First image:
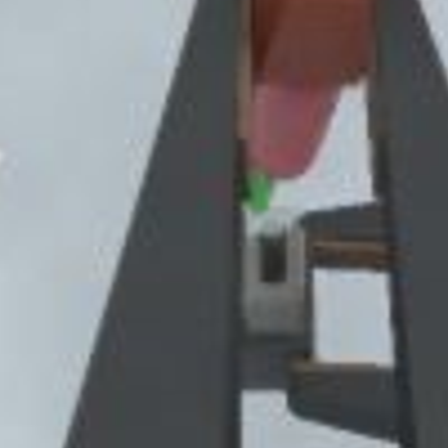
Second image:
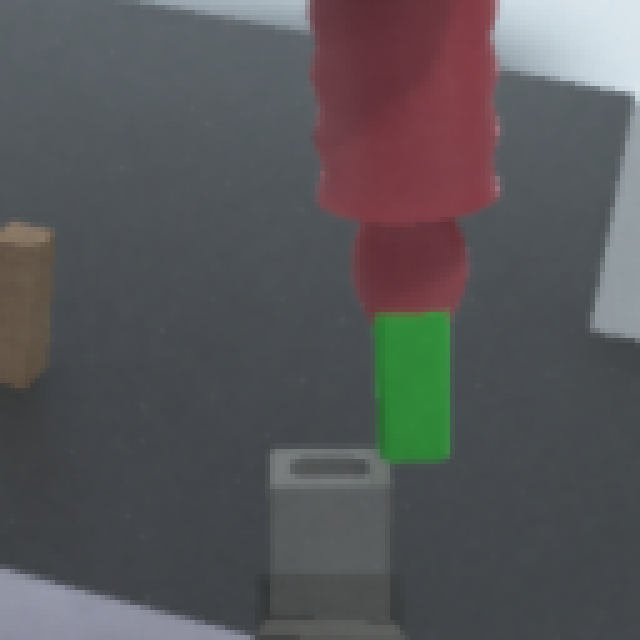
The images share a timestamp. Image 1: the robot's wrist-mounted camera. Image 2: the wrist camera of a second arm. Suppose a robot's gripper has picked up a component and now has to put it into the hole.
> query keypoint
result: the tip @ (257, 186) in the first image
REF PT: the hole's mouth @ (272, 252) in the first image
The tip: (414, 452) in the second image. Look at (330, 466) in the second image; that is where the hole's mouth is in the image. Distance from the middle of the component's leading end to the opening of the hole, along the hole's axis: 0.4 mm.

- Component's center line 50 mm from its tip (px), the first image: (304, 29)
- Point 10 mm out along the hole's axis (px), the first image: (269, 224)
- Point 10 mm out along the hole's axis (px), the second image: (330, 366)
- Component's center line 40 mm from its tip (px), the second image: (403, 46)
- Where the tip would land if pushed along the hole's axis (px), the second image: (414, 456)
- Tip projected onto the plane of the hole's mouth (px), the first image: (257, 188)

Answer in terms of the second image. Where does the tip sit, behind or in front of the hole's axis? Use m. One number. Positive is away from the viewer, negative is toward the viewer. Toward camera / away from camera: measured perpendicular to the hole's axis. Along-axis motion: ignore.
0.0021

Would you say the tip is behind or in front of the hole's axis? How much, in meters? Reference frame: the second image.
Behind, 0.0021 m

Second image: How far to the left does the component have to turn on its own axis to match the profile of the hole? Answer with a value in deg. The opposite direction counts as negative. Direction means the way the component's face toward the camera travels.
0.7

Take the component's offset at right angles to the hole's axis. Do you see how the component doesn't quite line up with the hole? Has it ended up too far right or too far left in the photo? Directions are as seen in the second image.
It's ended up too far right.

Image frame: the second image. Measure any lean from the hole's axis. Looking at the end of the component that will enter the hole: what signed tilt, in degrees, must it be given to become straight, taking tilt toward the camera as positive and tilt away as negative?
8.0°

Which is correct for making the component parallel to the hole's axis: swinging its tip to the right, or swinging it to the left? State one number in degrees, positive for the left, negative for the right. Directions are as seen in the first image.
-7.6
